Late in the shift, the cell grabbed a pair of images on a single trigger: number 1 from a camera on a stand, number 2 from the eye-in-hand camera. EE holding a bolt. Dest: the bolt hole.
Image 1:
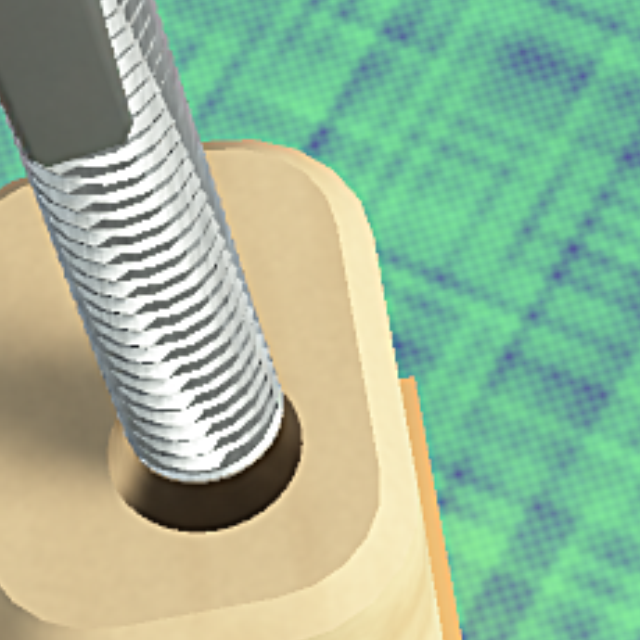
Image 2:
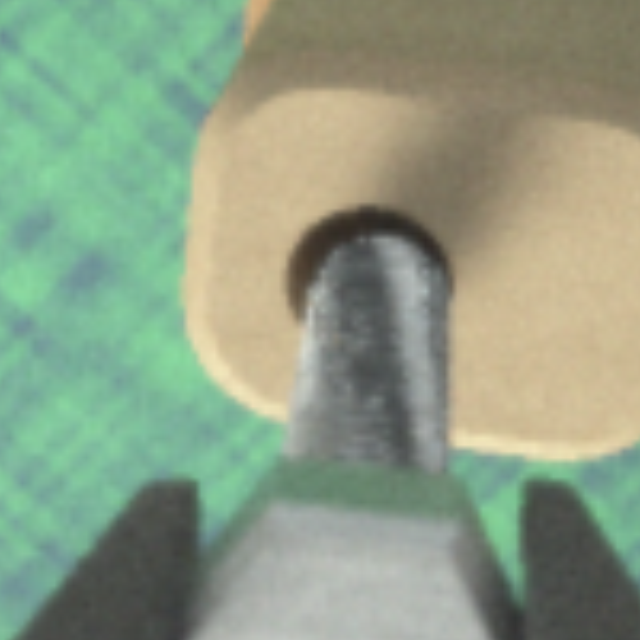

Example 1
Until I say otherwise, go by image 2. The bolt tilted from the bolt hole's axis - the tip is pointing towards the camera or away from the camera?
Away
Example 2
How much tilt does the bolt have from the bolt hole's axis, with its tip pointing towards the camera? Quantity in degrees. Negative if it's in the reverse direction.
-4
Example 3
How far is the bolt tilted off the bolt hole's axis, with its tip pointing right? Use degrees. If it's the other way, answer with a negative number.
-3
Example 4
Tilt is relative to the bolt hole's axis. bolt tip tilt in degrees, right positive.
-3
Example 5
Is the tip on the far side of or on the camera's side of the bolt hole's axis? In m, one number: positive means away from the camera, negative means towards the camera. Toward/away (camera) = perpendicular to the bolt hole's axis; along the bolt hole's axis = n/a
0.000
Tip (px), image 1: (205, 418)
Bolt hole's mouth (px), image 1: (205, 447)
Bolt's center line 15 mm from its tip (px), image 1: (144, 245)
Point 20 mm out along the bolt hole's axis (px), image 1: (153, 227)
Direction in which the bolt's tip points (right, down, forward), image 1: [0.08, 0.60, 0.80]
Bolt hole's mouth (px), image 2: (369, 286)
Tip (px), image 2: (380, 301)
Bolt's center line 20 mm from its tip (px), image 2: (369, 425)
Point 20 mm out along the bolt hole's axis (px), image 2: (331, 429)
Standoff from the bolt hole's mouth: 0.001 m
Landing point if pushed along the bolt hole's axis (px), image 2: (382, 292)
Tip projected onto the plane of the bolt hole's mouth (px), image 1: (209, 432)
